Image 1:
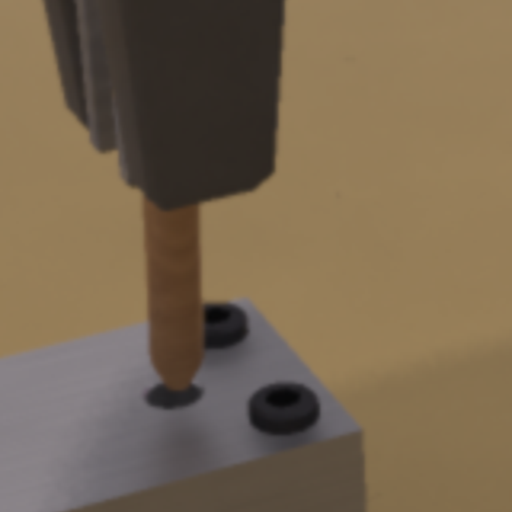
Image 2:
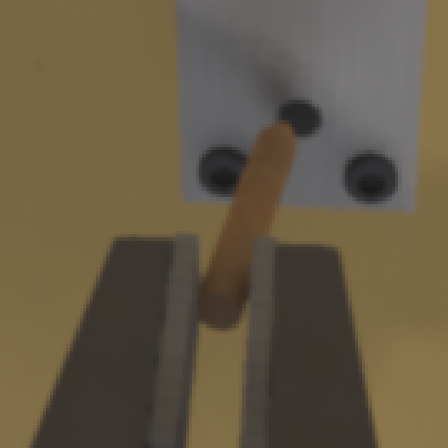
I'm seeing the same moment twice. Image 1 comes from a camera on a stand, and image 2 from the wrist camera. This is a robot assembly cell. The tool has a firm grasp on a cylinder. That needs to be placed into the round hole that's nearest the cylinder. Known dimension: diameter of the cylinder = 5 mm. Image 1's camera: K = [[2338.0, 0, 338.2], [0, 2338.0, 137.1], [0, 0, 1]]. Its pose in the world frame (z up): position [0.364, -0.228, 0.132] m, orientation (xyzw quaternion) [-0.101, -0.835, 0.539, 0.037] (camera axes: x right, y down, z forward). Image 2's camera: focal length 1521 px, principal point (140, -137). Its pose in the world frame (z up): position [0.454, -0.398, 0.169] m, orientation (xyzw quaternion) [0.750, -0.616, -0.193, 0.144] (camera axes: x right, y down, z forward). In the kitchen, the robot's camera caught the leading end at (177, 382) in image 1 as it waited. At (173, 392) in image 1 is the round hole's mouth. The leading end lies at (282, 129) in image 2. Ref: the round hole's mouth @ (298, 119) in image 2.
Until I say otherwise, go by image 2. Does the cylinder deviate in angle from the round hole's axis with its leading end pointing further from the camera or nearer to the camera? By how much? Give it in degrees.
1° further
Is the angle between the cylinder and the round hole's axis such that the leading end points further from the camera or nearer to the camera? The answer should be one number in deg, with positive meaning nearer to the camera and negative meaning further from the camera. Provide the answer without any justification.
-1
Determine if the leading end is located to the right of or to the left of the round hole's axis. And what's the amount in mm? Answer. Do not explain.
2.0 mm left
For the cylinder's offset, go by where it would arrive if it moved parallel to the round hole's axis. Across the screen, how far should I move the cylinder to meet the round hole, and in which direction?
2.0 mm to the right
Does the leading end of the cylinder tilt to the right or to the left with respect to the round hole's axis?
right
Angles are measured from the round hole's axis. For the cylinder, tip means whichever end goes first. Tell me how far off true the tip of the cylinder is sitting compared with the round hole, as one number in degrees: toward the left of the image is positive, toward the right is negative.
-10°
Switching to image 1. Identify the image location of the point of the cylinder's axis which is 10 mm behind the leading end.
(174, 298)
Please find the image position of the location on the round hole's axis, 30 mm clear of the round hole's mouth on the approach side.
(147, 102)
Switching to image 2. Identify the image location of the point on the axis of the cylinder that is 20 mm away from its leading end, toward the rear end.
(243, 237)
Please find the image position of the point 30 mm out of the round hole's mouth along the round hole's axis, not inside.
(293, 296)
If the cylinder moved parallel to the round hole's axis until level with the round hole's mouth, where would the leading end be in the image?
(282, 118)
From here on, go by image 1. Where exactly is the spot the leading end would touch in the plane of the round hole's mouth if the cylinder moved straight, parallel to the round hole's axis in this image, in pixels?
(179, 402)
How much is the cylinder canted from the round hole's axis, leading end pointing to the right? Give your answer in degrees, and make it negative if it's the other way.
-2
